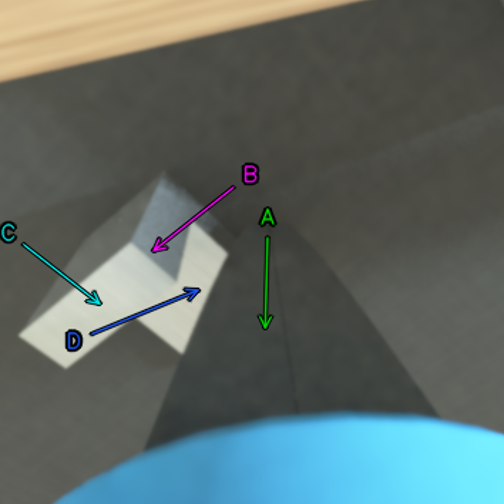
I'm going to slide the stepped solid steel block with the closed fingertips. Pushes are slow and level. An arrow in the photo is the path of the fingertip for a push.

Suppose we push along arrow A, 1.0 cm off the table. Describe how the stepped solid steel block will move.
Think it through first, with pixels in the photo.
The push goes from [267, 237] to [265, 327].
In the photo, it goes mostly down.
The center of mass is at [171, 279]. Projected to the push's height, it's at [173, 272].
The push's line passes right of the center of mass.
Pushing down, right of the center of mass, turns it clockwise.
Answer: It slides, and turns clockwise by about 25° (seen from above).
